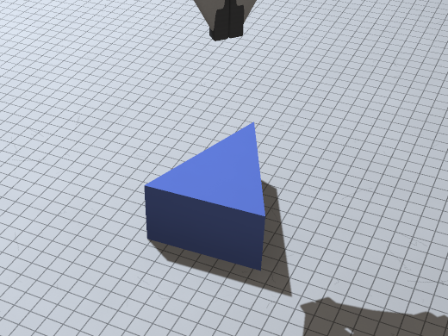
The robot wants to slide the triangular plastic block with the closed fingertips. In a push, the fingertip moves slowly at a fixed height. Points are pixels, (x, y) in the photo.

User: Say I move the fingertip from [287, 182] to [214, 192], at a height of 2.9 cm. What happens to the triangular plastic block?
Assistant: It slides along with almost no turn.
